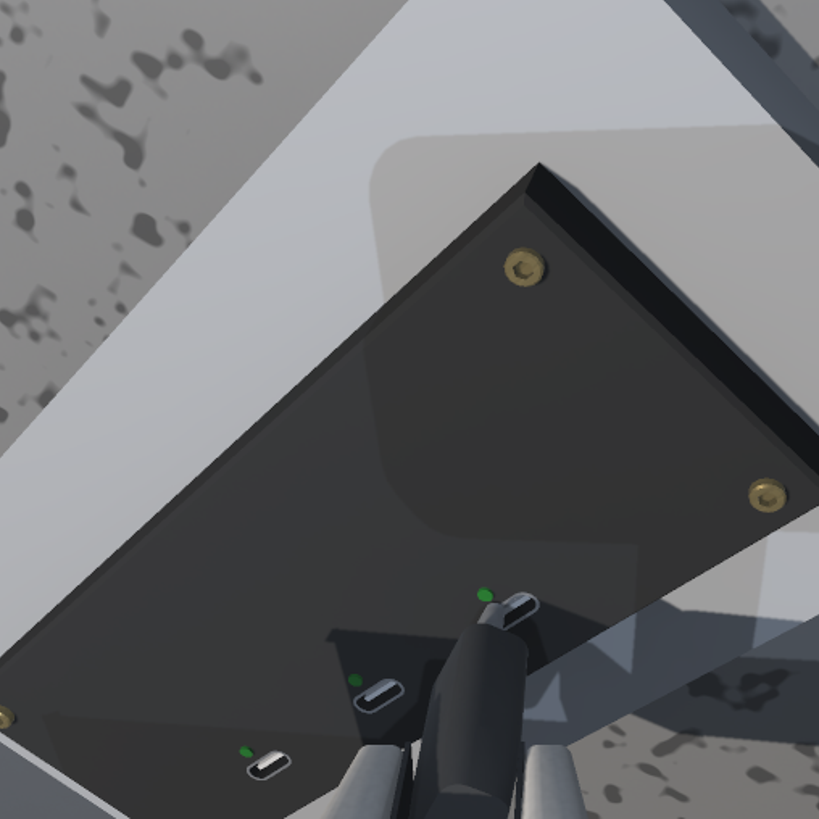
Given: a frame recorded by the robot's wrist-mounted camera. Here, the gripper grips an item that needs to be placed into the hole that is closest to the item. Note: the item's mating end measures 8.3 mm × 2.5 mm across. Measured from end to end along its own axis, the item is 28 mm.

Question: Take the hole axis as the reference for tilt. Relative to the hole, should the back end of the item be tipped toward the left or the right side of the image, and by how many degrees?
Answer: Toward the left side, 5 degrees

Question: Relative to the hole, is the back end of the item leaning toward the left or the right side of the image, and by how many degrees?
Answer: Toward the right side, 5 degrees

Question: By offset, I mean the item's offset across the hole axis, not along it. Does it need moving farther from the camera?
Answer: No.

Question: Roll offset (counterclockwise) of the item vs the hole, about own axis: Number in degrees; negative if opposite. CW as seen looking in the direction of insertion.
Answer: 20

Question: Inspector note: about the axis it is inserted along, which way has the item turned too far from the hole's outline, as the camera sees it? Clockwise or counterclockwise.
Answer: counterclockwise

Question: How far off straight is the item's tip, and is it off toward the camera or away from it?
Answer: 10°, away from the camera

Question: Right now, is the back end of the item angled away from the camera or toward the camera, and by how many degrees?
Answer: Toward the camera, 10 degrees

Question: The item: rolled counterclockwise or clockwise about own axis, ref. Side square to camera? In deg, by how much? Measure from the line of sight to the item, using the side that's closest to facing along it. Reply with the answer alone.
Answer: Clockwise, 18°
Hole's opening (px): (509, 612)
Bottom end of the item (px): (485, 626)
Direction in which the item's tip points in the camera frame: [0.01, -0.30, 0.95]
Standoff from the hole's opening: 1 mm
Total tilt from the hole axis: 11°
